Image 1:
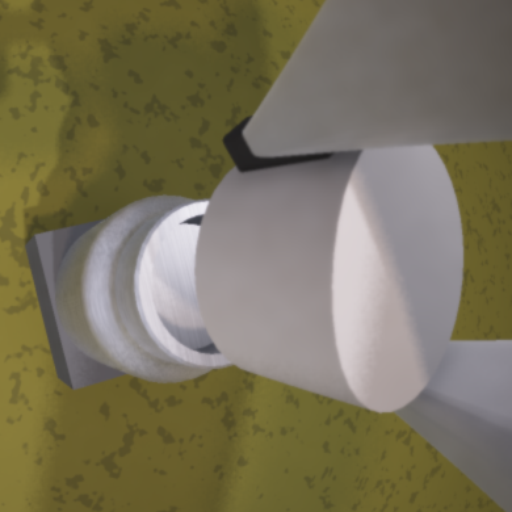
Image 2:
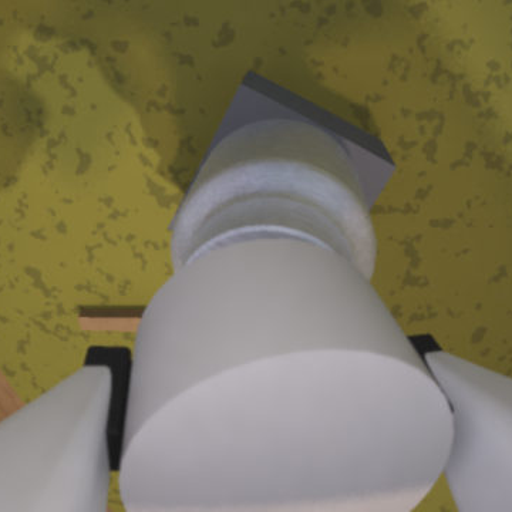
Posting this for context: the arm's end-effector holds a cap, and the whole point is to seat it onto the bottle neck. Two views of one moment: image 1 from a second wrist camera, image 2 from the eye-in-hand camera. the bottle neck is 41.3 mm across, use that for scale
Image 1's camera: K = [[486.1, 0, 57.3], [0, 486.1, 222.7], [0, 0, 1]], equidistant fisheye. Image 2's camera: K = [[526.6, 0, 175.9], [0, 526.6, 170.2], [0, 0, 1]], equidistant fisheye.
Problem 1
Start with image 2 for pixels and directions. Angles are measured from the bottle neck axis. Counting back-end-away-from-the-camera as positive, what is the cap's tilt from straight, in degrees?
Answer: -3 degrees
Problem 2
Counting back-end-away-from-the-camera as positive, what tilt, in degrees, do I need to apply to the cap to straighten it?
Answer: 3 degrees
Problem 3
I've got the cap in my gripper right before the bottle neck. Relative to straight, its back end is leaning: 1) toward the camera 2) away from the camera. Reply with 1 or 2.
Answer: 1
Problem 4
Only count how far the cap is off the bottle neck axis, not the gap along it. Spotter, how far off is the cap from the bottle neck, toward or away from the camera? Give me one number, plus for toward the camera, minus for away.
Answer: +5.0 mm
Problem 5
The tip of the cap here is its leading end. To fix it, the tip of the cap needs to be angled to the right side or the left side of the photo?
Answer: It needs to be angled to the right side.
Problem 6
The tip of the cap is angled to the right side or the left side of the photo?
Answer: It is angled to the left side.
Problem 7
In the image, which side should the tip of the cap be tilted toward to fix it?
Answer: Right
